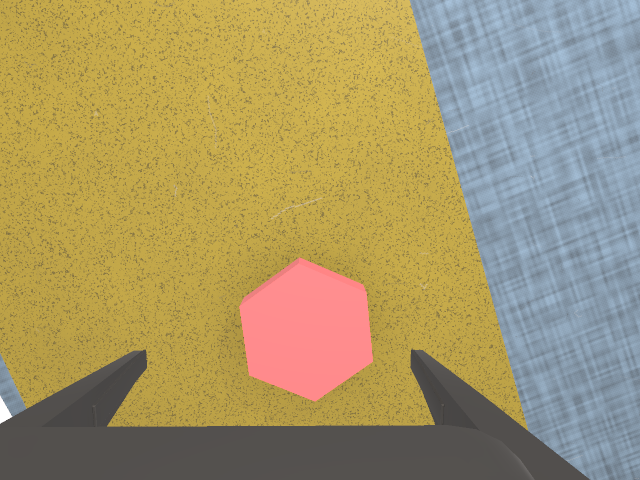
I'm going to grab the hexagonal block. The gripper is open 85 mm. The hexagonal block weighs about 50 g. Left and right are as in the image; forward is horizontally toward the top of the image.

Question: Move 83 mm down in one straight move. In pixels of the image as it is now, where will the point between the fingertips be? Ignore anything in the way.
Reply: (290, 289)

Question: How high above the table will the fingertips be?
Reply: 14 mm

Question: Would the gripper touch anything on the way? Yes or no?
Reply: No
